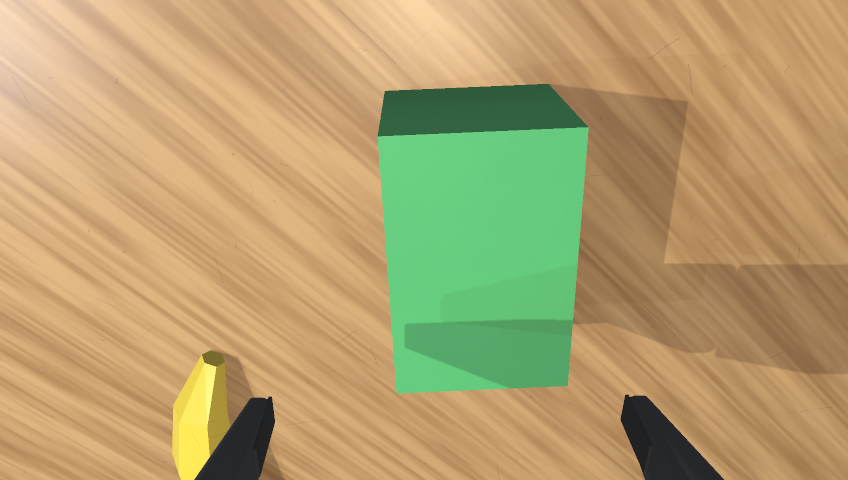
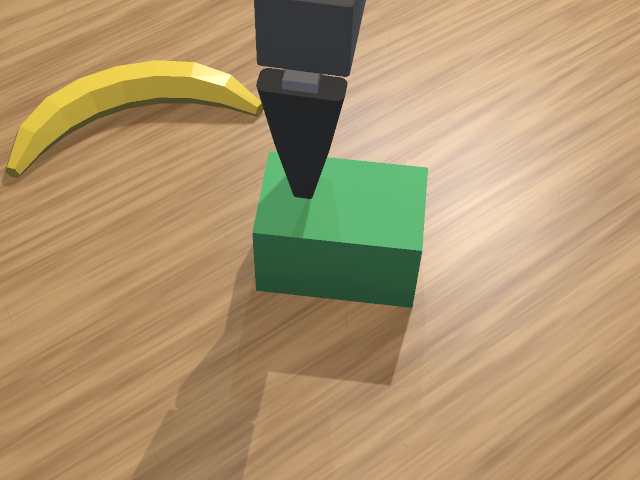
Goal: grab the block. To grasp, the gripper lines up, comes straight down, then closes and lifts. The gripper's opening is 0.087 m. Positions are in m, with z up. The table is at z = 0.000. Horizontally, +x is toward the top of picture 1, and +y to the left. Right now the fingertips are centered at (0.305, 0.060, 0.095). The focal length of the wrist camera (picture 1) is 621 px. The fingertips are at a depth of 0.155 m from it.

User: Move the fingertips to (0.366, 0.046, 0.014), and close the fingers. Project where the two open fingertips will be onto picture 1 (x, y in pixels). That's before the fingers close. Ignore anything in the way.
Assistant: (348, 88) and (616, 89)

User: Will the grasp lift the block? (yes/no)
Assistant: yes

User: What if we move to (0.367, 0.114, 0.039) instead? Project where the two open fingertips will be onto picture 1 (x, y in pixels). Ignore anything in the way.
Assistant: (97, 105) and (406, 107)

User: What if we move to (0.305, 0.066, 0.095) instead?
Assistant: (249, 409) and (598, 407)

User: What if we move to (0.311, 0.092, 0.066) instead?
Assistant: (179, 323) and (485, 322)
